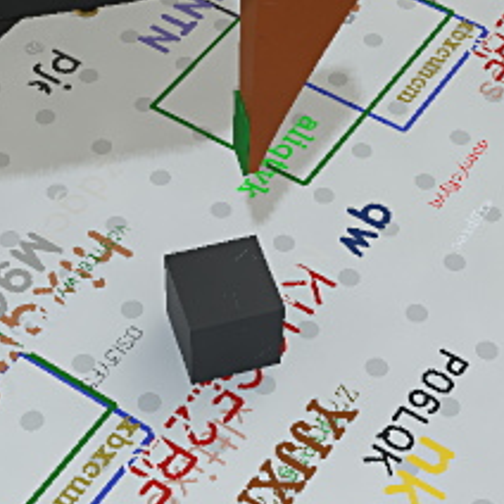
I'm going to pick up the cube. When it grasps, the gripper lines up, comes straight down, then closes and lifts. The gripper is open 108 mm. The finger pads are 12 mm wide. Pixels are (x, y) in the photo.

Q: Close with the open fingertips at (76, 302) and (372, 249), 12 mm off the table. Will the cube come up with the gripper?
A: Yes.
